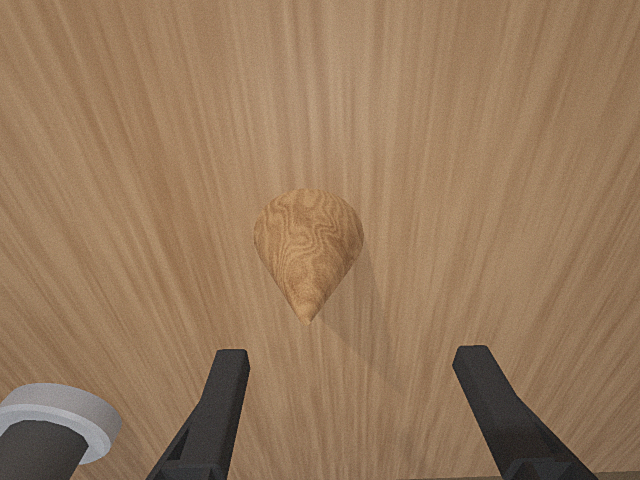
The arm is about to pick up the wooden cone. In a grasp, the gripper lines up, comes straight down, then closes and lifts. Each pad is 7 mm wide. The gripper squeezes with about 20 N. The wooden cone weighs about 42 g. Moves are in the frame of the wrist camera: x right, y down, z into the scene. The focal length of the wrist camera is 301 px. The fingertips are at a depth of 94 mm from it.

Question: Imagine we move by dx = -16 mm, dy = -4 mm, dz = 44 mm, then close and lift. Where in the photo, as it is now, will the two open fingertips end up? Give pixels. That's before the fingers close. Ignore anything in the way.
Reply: (236, 311) and (376, 309)

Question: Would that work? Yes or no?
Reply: No

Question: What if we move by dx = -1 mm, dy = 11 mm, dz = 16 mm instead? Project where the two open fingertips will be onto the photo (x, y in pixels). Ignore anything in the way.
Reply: (257, 373) and (433, 370)

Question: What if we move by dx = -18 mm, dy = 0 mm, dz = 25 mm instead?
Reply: (219, 334) and (380, 331)

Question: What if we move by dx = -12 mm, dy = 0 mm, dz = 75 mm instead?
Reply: (259, 306) and (373, 305)

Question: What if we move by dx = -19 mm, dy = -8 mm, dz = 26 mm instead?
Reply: (216, 313) and (376, 310)
